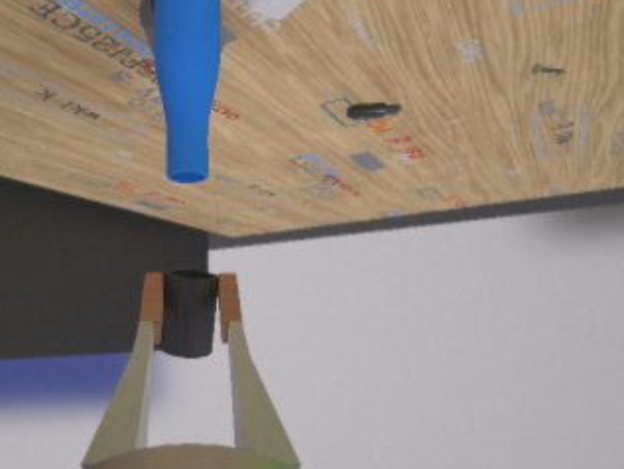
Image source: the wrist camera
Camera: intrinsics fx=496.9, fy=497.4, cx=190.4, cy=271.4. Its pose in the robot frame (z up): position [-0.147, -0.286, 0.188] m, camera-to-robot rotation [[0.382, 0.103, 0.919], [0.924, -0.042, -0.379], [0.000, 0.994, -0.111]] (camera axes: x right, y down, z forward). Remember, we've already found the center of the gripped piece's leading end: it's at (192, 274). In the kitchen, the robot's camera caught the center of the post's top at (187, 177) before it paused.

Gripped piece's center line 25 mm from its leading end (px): (186, 339)
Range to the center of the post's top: 19.0 cm
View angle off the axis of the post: 73 degrees
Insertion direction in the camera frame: [0.00, -0.99, 0.11]
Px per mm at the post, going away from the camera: 0.8
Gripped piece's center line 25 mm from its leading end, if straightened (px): (192, 343)
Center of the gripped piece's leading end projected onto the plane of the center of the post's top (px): (192, 176)

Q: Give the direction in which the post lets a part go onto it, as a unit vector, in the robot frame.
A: [0.00, 0.00, -1.00]

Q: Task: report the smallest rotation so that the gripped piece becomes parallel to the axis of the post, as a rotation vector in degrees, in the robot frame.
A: [-11, -14, 0]

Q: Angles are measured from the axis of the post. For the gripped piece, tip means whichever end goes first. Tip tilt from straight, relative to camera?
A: 17° toward the camera.

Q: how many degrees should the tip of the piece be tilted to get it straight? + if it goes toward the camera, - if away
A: -17°

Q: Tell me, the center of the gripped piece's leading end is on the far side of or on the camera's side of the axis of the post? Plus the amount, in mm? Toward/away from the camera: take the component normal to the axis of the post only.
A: Can't tell exactly from this view: somewhere between 7.0 mm to the camera's side and 4.0 mm to the far side. A closer look or another angle would help.

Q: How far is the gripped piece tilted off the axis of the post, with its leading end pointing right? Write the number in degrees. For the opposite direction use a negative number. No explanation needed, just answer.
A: 5

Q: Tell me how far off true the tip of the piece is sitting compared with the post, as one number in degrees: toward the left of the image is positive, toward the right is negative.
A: -5°

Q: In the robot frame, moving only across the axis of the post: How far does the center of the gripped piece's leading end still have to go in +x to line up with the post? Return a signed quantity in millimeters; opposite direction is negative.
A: 0.0

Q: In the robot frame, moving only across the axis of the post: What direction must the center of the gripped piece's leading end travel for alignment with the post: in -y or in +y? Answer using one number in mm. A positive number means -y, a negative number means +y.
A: 1.9

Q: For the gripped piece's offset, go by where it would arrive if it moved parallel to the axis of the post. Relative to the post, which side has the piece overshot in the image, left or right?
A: Right

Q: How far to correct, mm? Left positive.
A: 1.8 mm
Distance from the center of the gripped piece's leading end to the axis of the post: 1.9 mm
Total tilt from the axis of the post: 18 degrees
